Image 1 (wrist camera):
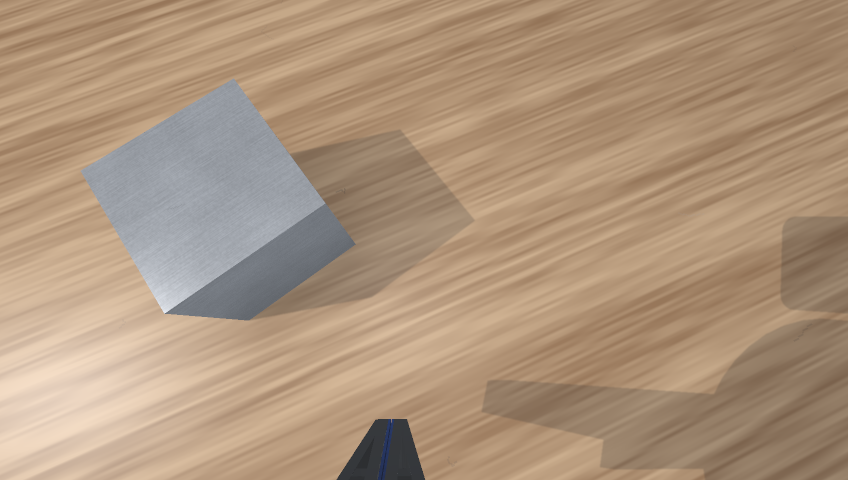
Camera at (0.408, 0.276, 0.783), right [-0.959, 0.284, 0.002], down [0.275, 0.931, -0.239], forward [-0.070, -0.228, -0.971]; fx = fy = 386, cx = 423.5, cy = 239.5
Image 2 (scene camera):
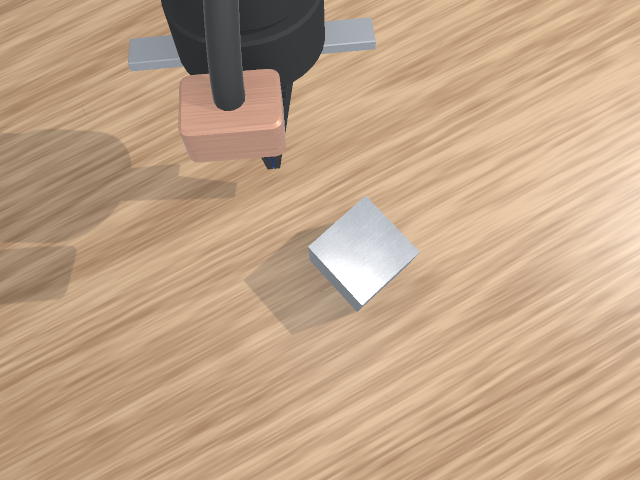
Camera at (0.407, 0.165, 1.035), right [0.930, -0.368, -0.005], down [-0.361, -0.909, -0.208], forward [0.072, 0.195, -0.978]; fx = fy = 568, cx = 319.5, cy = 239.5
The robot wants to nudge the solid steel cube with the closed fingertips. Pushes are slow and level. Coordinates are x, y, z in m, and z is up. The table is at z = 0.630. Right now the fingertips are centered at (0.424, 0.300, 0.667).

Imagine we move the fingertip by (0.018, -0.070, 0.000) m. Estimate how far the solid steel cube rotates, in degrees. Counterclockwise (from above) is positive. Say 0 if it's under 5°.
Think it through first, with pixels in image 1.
The push goes from (391, 438) to (276, 222).
In image 1, it goes mostly up.
The center of mass is at (242, 214). Projected to the push's height, it's at (225, 202).
The push's line passes right of the center of mass.
Pushing up, right of the center of mass, turns it counterclockwise.
Answer: 13
